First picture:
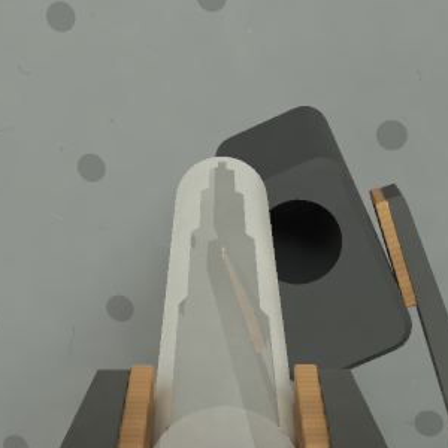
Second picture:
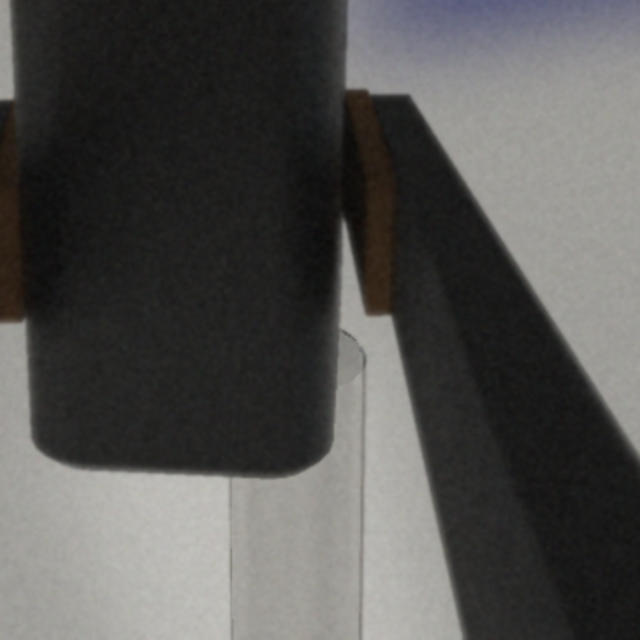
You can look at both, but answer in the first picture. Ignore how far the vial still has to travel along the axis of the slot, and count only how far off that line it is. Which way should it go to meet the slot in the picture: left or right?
Right

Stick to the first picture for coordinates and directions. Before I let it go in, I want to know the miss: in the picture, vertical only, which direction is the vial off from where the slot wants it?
Up

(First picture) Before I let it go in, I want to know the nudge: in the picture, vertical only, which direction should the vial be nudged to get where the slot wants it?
Down

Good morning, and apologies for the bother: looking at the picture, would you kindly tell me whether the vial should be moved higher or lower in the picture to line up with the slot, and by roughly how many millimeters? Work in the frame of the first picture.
Lower, by 10.9 mm

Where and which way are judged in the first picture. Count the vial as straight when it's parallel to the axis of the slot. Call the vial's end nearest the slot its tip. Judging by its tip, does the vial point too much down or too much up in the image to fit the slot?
up

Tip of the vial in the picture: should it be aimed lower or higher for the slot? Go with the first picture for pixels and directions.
lower
